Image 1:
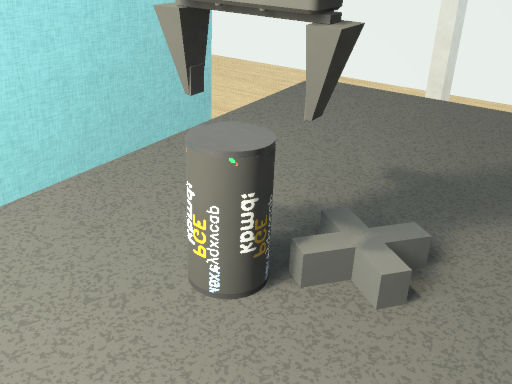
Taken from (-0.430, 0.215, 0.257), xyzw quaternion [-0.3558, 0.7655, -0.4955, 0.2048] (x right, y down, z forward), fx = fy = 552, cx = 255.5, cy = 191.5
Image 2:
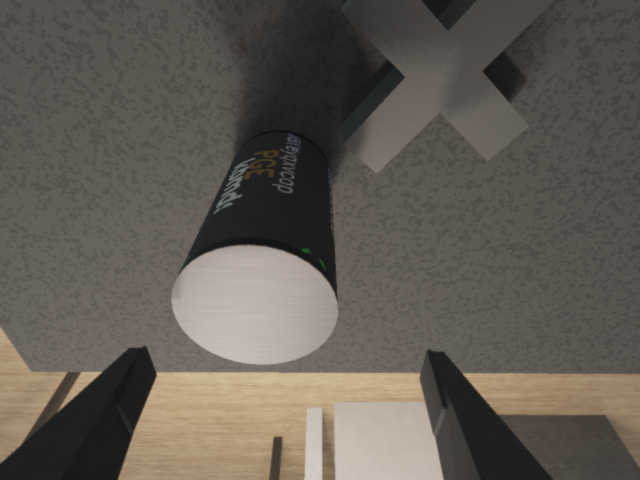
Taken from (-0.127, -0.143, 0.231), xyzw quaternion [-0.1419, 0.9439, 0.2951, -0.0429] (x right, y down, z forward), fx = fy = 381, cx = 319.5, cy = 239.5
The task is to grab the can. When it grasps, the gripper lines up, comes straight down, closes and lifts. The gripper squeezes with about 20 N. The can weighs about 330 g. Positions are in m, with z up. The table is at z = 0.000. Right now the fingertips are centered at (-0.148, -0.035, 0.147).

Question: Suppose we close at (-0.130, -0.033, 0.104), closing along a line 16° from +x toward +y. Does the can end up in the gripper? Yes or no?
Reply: Yes
